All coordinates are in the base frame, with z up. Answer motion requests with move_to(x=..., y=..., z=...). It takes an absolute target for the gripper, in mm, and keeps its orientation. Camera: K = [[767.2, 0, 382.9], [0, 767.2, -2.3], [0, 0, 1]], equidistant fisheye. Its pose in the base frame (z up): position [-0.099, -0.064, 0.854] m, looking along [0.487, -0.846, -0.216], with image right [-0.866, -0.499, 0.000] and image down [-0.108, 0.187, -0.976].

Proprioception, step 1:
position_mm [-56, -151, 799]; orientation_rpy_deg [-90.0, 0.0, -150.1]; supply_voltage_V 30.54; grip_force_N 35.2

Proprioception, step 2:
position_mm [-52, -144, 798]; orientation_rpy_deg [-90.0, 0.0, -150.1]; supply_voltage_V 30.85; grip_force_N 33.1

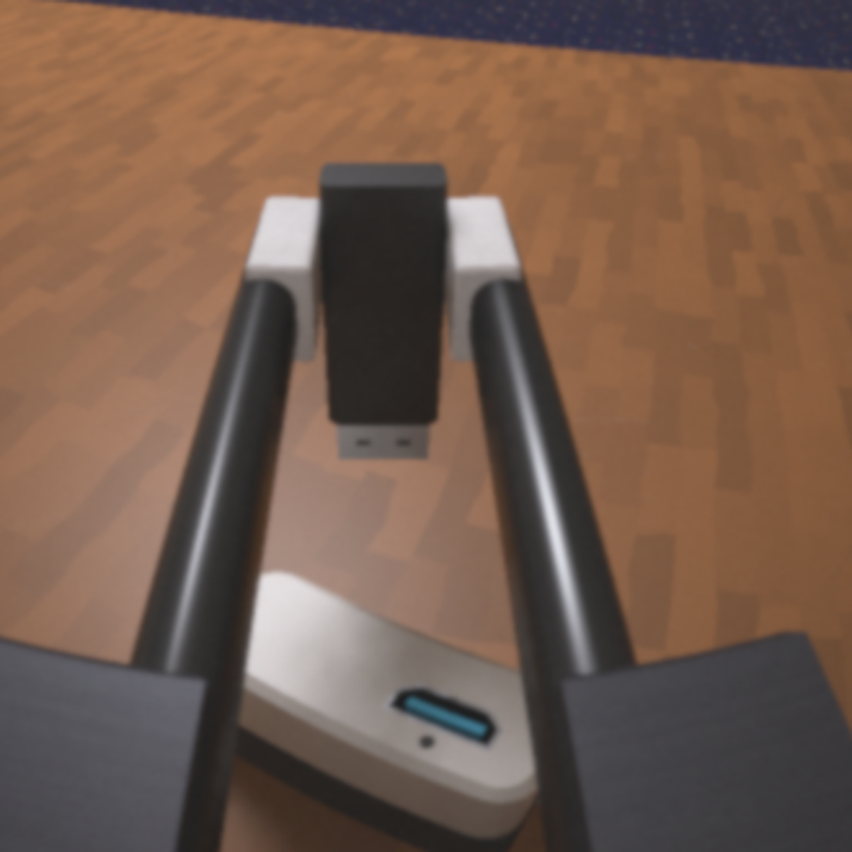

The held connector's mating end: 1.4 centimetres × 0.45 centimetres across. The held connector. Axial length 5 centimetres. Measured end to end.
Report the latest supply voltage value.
30.85 V

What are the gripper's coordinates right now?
[-52, -144, 798]

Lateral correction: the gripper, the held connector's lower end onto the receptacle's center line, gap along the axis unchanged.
move_to(x=-80, y=-112, z=798)
